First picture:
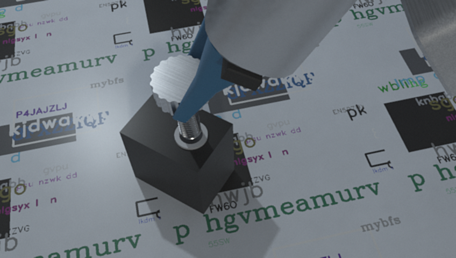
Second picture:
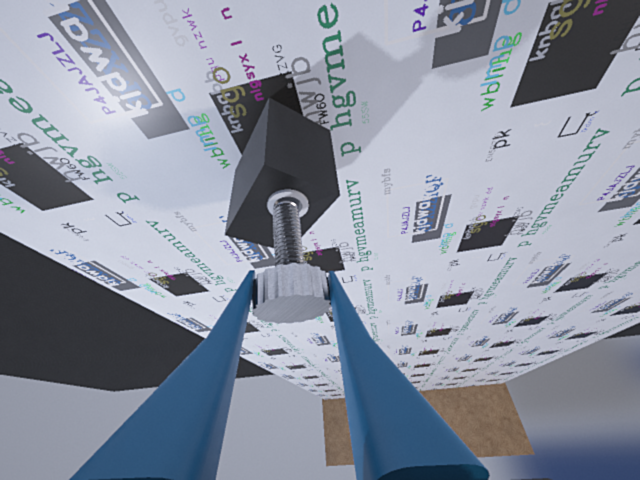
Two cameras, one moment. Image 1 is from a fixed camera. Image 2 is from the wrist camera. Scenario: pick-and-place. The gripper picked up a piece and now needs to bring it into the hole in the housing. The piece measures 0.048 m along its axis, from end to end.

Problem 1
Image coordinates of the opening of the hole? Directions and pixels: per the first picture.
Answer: (191, 134)

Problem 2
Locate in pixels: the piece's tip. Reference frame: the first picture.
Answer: (190, 130)

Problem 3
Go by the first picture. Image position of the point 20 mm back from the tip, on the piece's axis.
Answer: (186, 110)

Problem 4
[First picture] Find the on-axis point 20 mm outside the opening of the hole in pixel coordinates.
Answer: (187, 112)

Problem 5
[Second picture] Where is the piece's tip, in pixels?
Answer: (285, 209)

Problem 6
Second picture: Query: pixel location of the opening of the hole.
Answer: (288, 206)

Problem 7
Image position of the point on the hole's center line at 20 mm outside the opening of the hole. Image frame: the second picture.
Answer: (288, 241)

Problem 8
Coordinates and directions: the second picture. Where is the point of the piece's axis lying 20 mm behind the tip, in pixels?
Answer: (288, 245)

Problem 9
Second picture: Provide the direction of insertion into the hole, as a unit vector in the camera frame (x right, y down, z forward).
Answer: [-0.06, -0.81, 0.58]

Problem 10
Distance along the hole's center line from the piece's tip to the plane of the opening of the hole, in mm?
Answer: 1.7 mm

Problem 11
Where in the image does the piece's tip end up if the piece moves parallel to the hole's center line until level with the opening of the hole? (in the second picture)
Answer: (285, 206)

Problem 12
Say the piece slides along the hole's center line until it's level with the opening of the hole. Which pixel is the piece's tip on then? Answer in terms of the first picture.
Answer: (191, 132)

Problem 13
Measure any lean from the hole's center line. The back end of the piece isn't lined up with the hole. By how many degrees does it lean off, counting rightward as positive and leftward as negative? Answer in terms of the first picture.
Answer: -2°

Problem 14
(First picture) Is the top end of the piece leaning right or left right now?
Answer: Left

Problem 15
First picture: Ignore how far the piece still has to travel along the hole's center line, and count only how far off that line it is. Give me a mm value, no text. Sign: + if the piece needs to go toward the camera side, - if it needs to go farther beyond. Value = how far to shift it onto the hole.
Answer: 1.1

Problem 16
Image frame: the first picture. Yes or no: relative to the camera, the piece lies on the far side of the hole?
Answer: Yes

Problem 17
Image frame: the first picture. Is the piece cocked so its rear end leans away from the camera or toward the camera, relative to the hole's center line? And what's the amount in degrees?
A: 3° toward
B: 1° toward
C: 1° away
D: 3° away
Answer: A

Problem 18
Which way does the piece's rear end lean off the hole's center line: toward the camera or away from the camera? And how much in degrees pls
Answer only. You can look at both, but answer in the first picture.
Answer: 3° toward
